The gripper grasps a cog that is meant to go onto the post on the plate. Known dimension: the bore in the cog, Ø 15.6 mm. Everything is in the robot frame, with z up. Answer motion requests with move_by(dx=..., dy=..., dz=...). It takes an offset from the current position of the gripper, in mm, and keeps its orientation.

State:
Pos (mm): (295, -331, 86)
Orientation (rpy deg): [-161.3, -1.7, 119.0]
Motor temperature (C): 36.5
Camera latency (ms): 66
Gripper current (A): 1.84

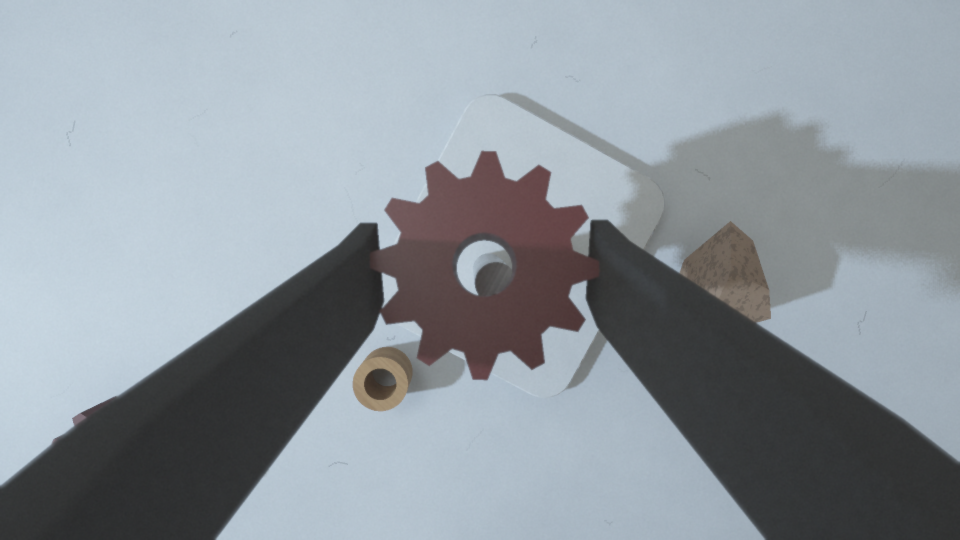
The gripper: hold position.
move_by(dx=0, dy=0, dz=0)
